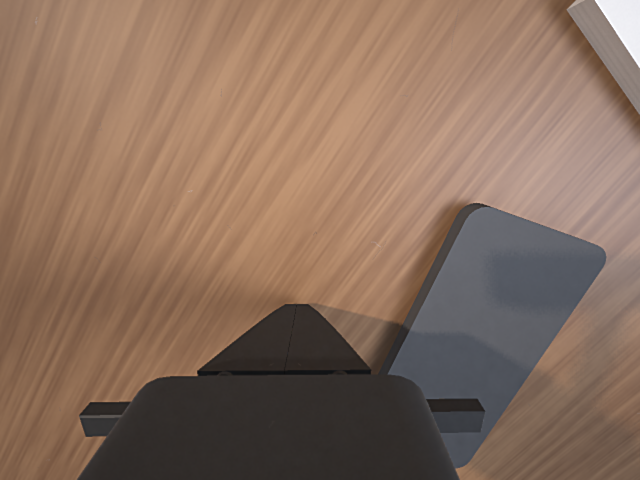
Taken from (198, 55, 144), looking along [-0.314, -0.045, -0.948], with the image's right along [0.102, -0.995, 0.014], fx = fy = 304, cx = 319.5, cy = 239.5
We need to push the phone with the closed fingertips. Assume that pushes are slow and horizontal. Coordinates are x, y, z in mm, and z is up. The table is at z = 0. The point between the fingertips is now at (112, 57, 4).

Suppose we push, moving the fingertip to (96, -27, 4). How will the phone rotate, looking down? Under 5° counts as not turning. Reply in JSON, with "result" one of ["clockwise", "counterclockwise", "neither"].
{"result": "neither"}

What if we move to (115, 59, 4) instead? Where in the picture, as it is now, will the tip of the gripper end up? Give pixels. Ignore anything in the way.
(292, 304)
